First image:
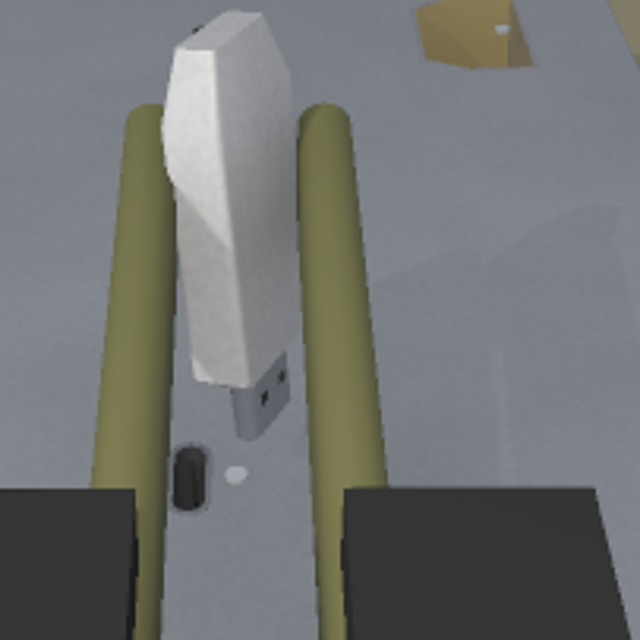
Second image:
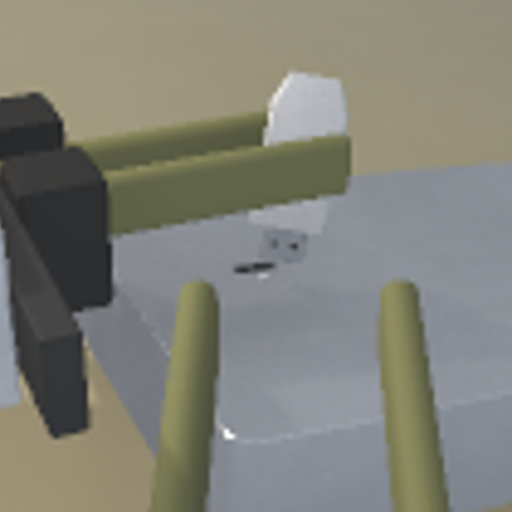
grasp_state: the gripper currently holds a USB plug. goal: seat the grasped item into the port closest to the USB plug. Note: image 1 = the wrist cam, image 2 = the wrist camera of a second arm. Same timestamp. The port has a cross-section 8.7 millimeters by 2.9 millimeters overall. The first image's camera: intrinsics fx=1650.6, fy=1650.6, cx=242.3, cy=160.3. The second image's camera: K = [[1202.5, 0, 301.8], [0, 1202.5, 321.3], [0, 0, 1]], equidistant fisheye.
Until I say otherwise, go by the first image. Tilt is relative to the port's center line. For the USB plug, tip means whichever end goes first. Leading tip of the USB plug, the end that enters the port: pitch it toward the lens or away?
Away
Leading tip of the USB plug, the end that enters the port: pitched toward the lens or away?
Toward the lens
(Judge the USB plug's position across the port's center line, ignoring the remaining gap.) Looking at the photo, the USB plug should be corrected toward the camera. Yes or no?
Yes
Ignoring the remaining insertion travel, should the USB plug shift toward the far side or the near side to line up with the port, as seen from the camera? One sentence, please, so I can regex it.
It should shift toward the near side.
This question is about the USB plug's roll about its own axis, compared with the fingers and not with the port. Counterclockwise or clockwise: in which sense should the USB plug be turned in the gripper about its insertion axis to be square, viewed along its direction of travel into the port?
Counterclockwise
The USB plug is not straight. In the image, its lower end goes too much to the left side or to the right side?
right
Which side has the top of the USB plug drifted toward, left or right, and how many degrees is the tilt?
Left, 3°
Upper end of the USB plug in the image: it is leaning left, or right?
left
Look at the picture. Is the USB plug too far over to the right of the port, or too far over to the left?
right
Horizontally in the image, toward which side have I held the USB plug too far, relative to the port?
The right.
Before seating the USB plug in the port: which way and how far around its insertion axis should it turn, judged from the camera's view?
counterclockwise 25°
